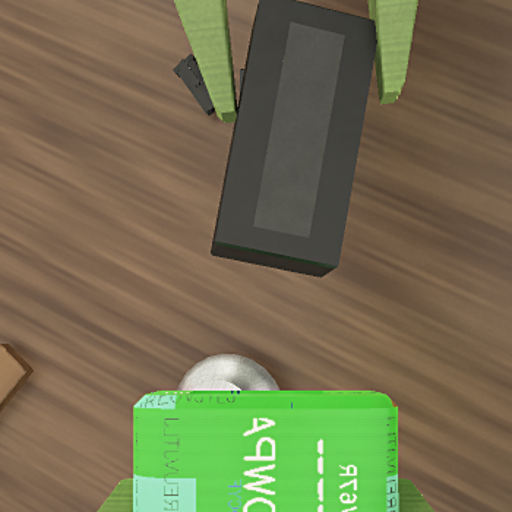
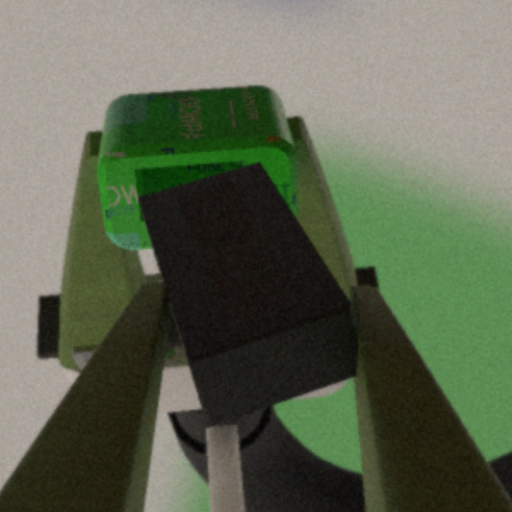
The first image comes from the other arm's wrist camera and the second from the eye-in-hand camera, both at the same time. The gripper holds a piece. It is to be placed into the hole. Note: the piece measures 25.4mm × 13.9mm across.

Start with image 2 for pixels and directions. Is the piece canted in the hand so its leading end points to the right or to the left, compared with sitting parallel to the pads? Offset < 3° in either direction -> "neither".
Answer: Left
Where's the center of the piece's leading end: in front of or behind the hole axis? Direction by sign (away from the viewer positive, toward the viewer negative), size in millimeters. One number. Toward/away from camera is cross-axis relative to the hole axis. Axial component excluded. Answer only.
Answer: -11.9
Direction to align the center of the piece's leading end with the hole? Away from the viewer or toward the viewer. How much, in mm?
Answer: 11.9 mm away
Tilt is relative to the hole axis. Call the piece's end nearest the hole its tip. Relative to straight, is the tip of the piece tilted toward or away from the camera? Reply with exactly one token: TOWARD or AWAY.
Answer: AWAY
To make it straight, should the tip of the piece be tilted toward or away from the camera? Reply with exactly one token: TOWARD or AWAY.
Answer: TOWARD
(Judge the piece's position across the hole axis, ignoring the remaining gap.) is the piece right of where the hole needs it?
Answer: yes
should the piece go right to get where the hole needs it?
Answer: no
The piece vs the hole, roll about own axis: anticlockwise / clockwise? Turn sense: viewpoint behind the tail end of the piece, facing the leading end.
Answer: Anticlockwise
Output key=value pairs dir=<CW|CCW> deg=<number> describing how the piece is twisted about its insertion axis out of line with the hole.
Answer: dir=CCW deg=7.9
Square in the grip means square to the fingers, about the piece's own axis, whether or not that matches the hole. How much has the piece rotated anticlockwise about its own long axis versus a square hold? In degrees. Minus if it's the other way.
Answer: +11.6
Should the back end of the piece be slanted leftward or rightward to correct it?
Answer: It should be slanted leftward.
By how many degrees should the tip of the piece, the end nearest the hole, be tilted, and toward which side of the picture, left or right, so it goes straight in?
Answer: 10.1° to the right
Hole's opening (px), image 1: x=257, y=392
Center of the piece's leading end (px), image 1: x=271, y=262
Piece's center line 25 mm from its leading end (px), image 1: x=292, y=147
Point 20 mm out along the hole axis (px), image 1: x=257, y=288
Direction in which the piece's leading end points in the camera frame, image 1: [-0.18, 0.98, -0.07]
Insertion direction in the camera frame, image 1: [0.00, 1.00, -0.02]
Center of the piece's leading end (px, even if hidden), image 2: x=206, y=207
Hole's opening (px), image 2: x=193, y=191
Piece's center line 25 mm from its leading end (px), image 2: x=235, y=271
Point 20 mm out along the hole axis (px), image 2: x=195, y=238
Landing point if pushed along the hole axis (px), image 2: x=201, y=146
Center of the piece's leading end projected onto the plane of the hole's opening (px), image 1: x=271, y=390
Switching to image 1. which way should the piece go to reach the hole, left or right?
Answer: left
